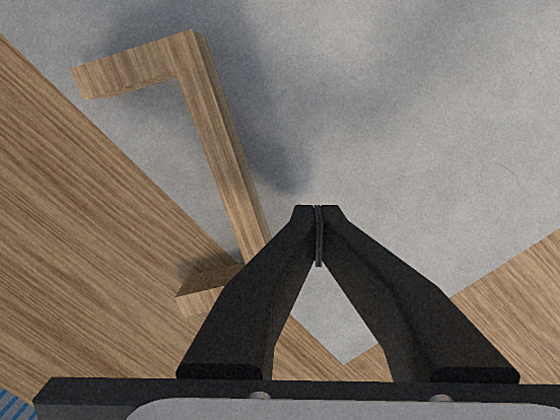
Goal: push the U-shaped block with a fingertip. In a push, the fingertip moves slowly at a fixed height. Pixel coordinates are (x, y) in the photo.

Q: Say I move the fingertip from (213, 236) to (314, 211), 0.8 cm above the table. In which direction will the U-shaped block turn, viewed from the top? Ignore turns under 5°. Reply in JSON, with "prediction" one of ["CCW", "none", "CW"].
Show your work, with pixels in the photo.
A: In the photo, it goes mostly right.
The center of mass is at (213, 182).
The push's line passes below the center of mass.
Pushing right, below the center of mass, turns it counterclockwise.
Answer: {"prediction": "CCW"}
